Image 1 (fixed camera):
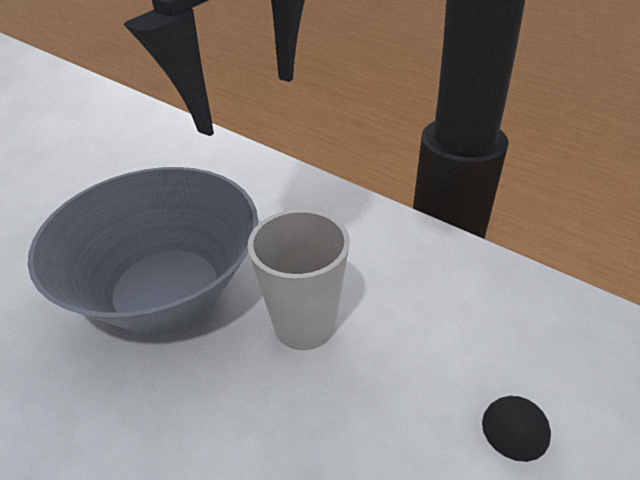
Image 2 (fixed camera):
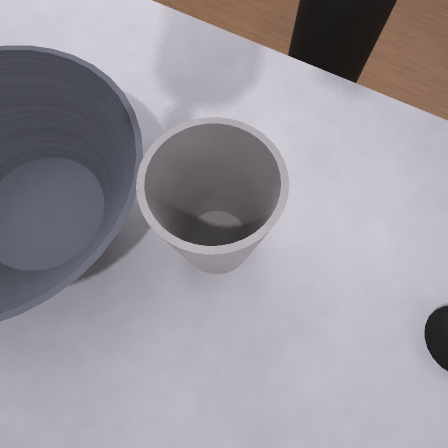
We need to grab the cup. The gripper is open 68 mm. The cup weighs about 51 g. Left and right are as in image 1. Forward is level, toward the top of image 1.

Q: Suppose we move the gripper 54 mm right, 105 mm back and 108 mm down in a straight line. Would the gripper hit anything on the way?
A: No.
